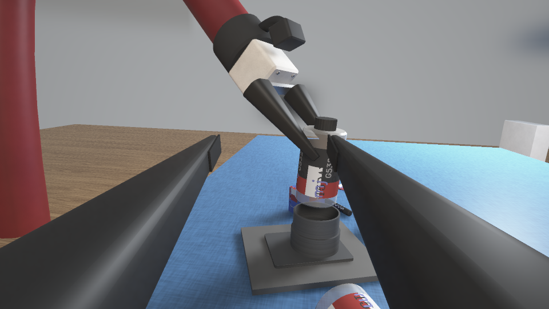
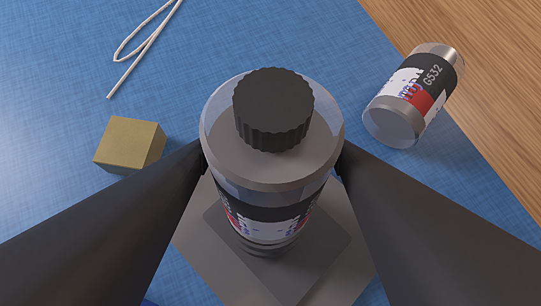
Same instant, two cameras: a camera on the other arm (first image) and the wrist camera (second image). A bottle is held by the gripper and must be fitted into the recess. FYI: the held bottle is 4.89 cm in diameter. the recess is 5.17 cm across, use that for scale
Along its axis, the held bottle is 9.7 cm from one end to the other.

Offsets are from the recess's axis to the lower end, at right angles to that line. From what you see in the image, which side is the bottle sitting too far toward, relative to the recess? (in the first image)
The left
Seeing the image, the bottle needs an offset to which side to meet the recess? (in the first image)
The right
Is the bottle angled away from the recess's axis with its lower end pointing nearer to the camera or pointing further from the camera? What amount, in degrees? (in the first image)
further, 1.5 degrees
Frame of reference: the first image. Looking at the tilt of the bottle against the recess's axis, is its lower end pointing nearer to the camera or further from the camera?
further
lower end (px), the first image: [315, 199]
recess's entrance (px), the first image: [316, 210]
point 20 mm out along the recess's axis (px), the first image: [317, 195]
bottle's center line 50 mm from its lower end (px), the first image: [320, 159]
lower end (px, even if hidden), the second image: [268, 201]
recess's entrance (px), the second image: [267, 203]
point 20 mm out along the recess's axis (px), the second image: [267, 194]
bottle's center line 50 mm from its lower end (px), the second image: [270, 165]
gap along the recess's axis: 13.8 mm
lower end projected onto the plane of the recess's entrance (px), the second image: [267, 207]
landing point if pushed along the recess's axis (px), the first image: [314, 210]
